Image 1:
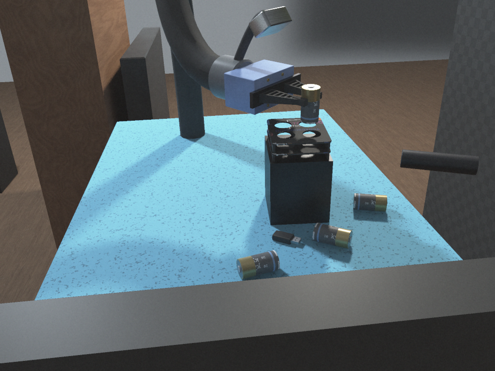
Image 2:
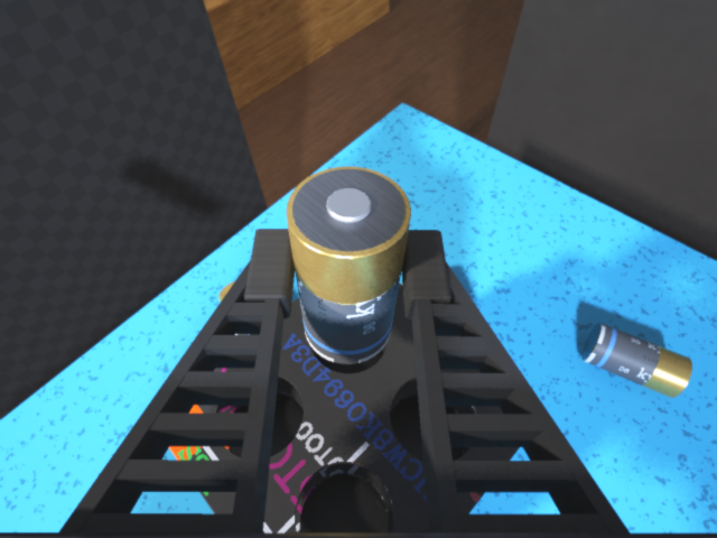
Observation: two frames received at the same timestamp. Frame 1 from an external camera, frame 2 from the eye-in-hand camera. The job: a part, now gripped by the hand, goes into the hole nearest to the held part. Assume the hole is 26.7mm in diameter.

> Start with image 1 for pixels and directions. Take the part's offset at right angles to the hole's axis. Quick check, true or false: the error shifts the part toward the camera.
False
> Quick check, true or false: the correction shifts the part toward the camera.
True
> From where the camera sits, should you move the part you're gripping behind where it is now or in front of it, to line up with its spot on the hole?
In front
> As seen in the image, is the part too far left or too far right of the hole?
Too far left
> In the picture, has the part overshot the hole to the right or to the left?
It has overshot to the left.
